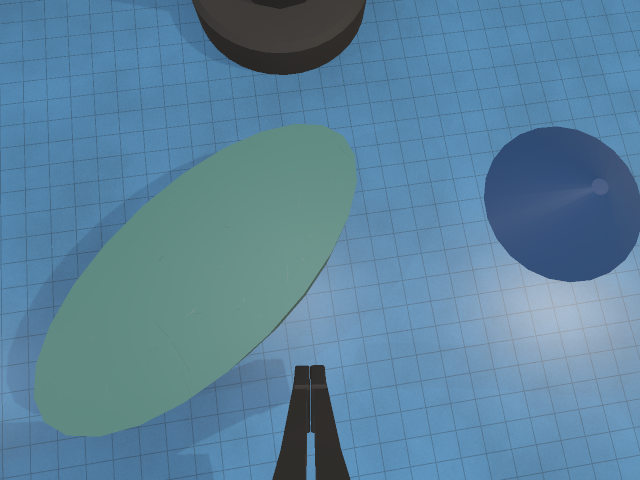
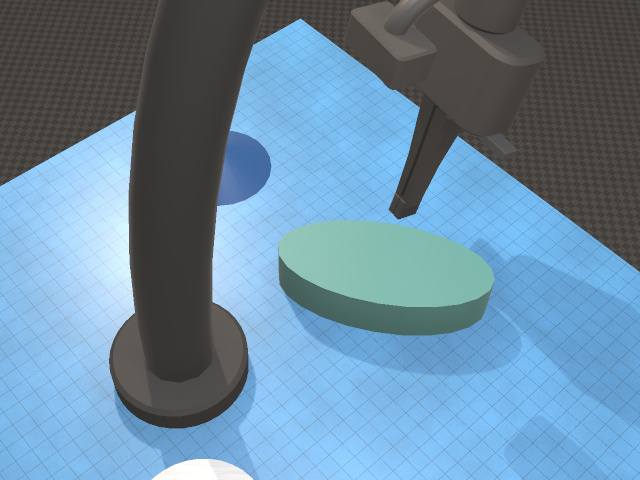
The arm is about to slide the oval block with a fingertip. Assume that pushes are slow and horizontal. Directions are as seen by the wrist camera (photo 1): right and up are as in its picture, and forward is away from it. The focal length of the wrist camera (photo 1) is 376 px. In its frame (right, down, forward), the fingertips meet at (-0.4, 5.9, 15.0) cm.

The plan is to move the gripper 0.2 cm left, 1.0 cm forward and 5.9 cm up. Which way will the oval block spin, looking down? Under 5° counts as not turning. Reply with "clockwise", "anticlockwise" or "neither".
anticlockwise
